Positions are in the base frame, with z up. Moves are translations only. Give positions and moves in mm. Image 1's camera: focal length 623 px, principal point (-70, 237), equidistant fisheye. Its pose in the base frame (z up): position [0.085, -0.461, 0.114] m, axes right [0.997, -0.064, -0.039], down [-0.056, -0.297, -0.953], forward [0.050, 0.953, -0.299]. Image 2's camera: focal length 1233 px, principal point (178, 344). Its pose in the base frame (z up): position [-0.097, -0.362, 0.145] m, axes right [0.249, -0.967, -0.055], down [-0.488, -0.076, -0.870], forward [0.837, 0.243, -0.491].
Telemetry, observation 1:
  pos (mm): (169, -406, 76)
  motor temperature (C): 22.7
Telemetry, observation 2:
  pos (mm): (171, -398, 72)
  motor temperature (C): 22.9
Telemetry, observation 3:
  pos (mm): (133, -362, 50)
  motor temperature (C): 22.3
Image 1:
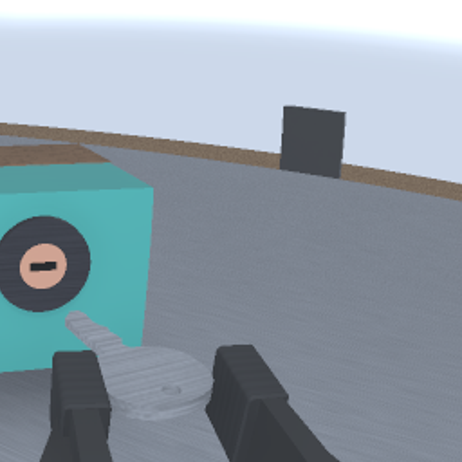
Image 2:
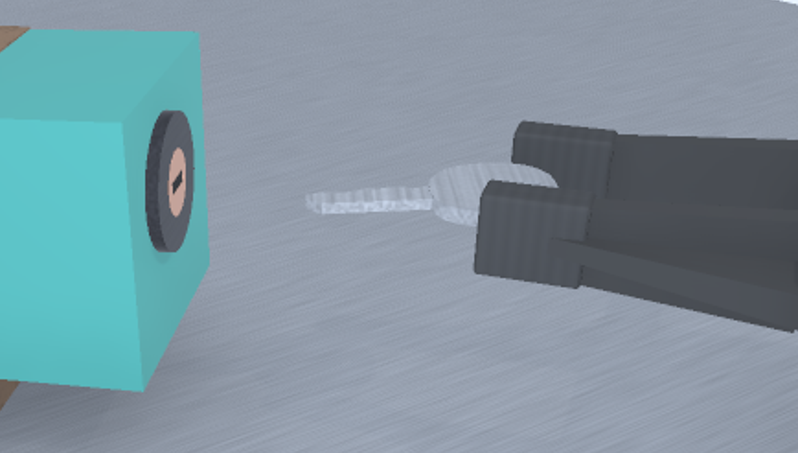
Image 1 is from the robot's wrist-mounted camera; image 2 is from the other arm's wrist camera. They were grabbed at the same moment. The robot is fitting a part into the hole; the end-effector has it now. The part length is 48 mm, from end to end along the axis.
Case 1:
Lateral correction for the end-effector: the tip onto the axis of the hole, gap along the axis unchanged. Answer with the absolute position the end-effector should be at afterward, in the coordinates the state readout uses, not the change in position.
(131, -362, 54)
